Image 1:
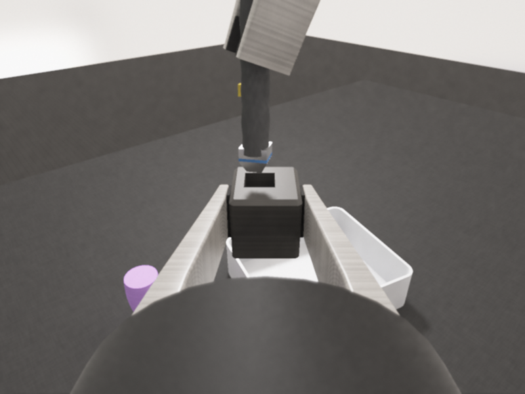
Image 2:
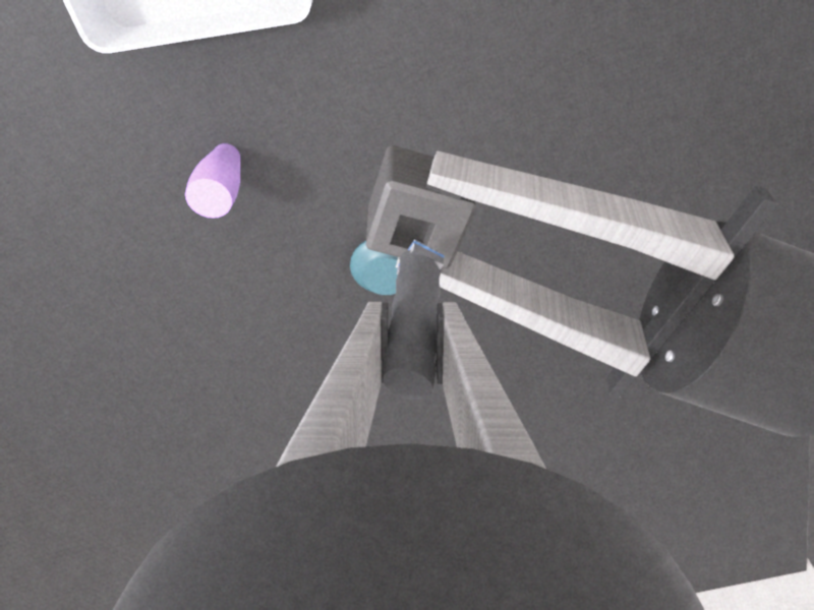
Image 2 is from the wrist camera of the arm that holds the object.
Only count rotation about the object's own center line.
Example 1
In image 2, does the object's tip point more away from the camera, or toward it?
away
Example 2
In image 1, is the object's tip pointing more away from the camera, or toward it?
away
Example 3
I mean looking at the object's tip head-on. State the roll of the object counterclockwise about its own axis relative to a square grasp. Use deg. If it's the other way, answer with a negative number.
29
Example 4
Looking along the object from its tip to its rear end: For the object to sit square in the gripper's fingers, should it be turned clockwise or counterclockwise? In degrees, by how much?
29 deg clockwise
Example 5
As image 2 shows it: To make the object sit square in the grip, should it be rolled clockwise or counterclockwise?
counterclockwise
